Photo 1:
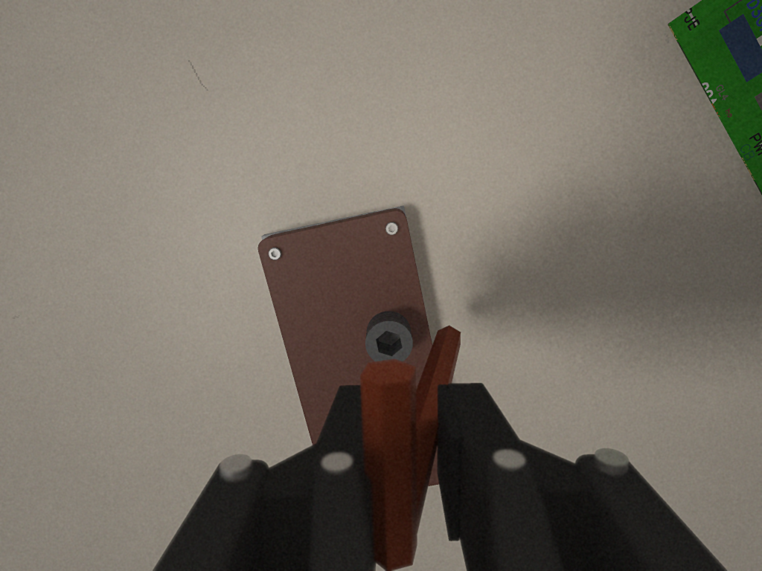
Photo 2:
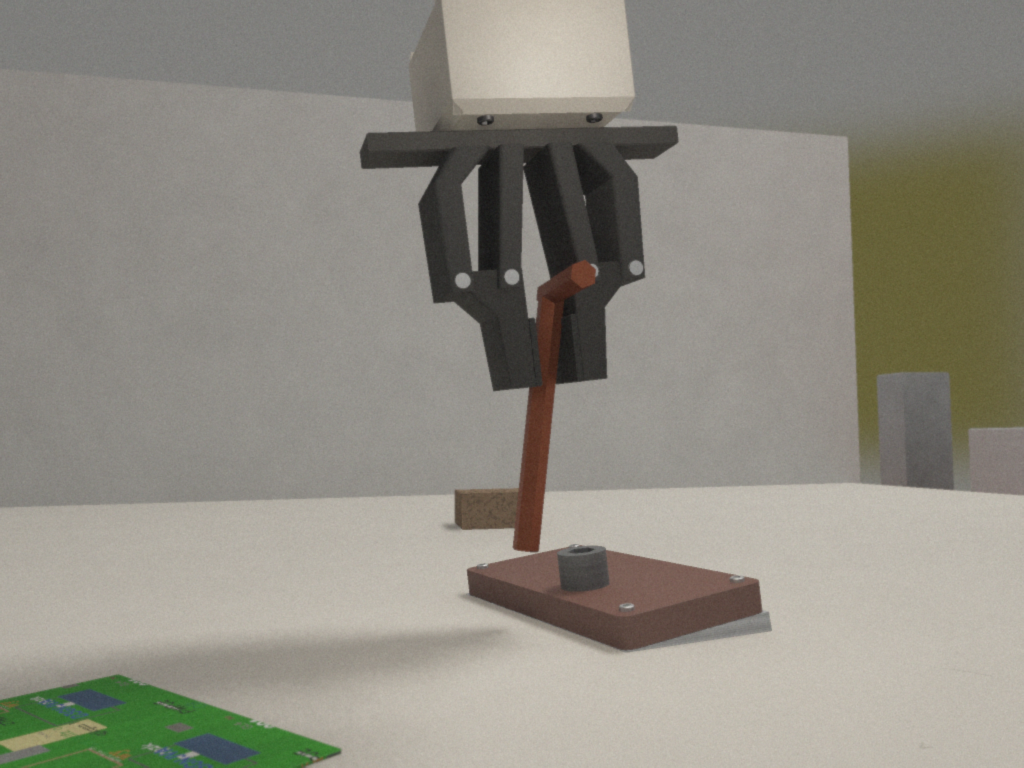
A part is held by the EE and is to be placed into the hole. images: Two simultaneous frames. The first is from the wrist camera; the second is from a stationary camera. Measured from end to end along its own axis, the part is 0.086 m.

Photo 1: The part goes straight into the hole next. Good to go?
No. Tilt the part's tail end 14° right, pivoting on its tip. Twist it 11° counterclockwise, as seen from its tail end. Shift the part 19 mm left. Then guide it straight in.

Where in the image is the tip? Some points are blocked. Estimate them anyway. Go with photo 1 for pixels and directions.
[449, 336]

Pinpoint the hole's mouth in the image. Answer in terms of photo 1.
[389, 343]

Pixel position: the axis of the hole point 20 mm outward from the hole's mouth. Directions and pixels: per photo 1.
[389, 368]

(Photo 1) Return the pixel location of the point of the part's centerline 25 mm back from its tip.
[438, 372]

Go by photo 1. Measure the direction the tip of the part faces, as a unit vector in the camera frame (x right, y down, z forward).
[0.24, -0.28, 0.93]

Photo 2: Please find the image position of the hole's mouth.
[581, 550]

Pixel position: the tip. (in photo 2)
[525, 551]

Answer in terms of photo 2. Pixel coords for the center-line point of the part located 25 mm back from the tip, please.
[533, 469]

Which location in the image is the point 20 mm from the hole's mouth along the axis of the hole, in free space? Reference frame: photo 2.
[574, 487]

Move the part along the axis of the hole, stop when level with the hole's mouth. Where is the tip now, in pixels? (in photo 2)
[526, 561]

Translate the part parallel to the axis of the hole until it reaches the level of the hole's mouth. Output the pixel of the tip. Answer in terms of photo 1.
[447, 333]

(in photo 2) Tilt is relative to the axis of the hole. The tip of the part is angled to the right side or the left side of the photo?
It is angled to the left side.
